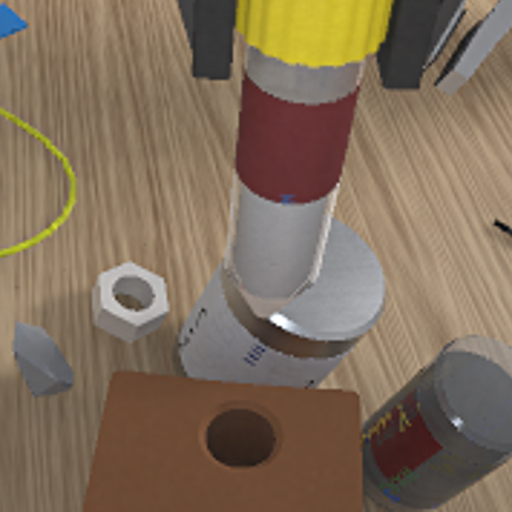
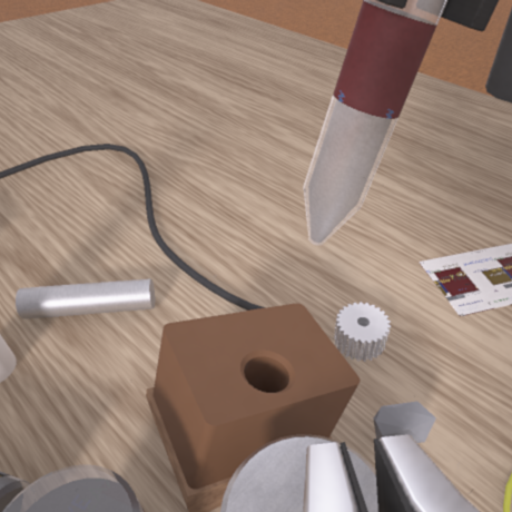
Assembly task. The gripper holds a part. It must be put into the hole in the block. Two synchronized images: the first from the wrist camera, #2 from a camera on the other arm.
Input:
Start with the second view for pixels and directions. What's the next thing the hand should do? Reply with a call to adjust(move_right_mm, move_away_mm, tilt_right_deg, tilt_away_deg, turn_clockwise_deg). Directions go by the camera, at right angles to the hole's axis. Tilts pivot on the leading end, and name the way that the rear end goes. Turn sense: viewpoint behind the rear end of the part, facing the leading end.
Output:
adjust(0.0, 0.0, 0, 0, 0)
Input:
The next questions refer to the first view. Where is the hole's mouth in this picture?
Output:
(241, 435)
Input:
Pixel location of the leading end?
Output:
(264, 309)
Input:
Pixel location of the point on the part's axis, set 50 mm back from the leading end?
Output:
(291, 149)
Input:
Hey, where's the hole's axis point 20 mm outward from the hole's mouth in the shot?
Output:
(247, 403)
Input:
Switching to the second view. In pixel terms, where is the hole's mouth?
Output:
(268, 371)
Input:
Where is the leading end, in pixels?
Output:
(315, 241)
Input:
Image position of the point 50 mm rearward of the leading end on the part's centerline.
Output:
(371, 89)
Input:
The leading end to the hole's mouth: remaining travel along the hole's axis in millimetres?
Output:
65.6 mm
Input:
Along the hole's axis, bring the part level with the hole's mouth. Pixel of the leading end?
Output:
(268, 371)
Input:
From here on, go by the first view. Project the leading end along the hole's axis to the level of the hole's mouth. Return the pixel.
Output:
(241, 435)
